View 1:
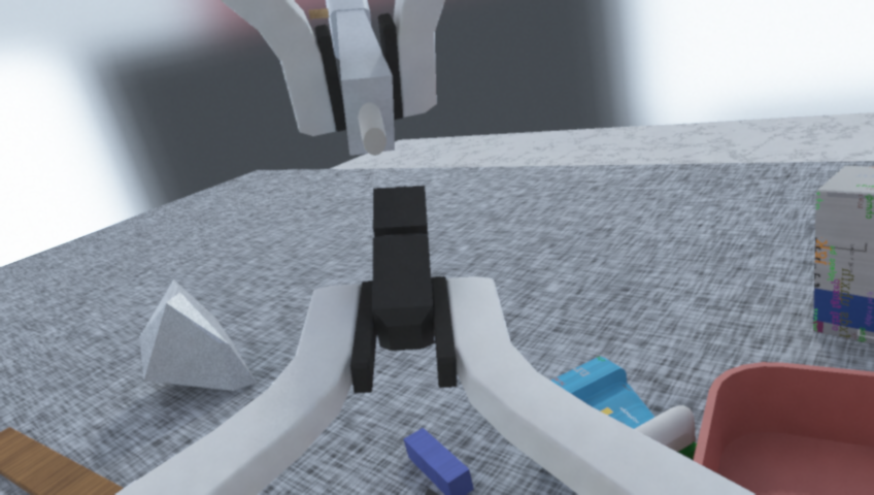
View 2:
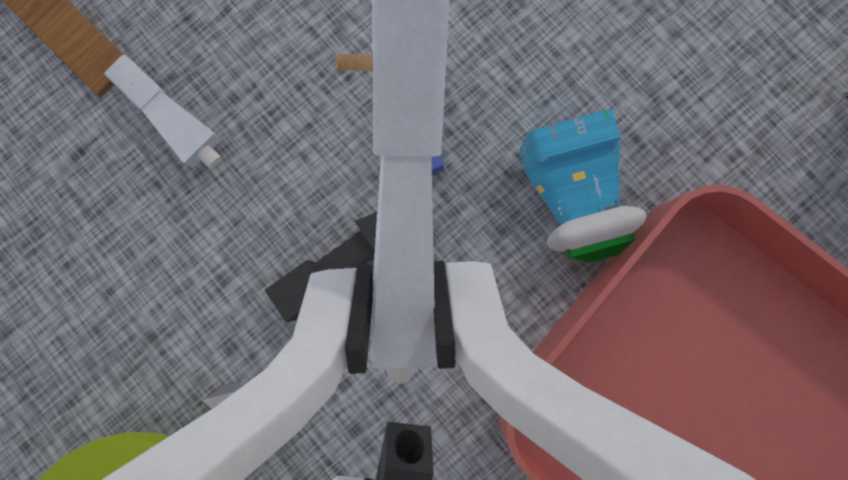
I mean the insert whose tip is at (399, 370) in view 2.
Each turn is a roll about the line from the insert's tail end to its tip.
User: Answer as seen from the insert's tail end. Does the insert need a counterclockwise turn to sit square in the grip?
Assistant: no
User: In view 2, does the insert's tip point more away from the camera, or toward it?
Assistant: away
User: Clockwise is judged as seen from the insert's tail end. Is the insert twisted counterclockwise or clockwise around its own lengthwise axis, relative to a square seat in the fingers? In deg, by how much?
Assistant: counterclockwise, 3.3 deg
